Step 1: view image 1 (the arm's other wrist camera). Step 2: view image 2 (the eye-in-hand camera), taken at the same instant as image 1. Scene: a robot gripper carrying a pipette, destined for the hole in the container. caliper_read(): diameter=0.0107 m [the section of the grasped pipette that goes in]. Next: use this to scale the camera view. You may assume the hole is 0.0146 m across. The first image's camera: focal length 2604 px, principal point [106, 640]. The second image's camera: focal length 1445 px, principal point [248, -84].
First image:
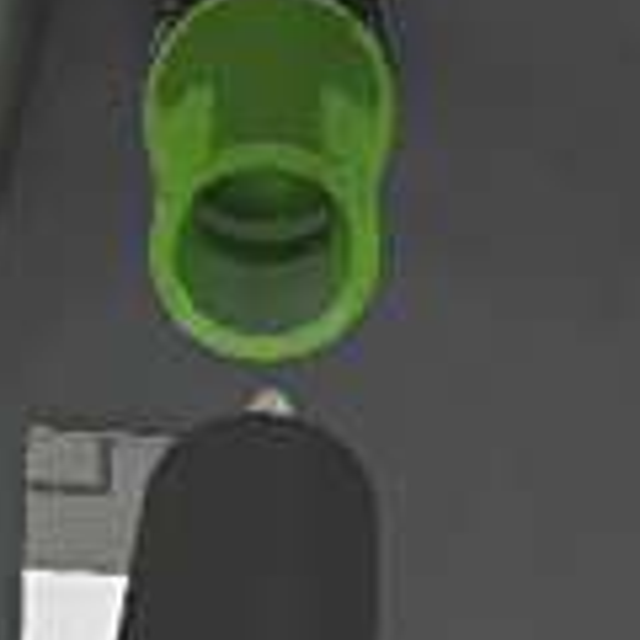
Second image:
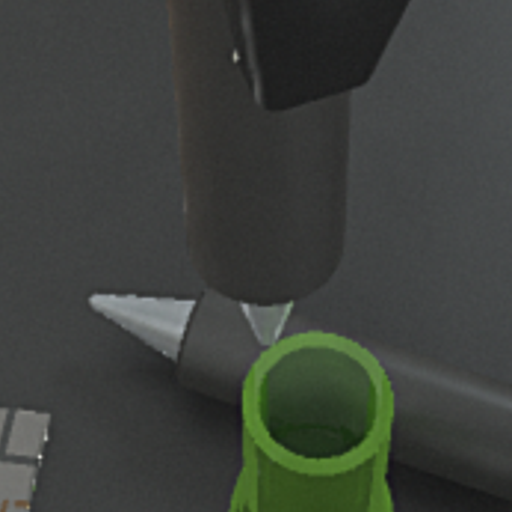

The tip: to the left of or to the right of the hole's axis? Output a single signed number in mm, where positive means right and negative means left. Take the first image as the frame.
0.8
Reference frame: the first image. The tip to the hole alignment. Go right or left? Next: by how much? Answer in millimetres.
0.8 mm left
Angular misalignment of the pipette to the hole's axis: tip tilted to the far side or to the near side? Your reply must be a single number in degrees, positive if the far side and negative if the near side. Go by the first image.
-1
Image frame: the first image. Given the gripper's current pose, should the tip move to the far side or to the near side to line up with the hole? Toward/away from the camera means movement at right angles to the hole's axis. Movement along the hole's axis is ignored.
near side
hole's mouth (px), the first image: [264, 253]
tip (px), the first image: [271, 402]
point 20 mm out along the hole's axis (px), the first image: [261, 350]
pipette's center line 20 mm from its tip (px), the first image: [258, 524]
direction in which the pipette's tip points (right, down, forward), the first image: [0.10, -0.50, 0.86]
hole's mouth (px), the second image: [317, 401]
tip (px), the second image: [267, 337]
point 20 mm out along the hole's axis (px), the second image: [322, 314]
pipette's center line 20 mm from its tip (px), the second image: [265, 232]
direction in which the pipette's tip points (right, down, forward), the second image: [0.02, 0.74, 0.67]
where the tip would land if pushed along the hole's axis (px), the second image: [267, 403]
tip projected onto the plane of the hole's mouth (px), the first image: [272, 324]
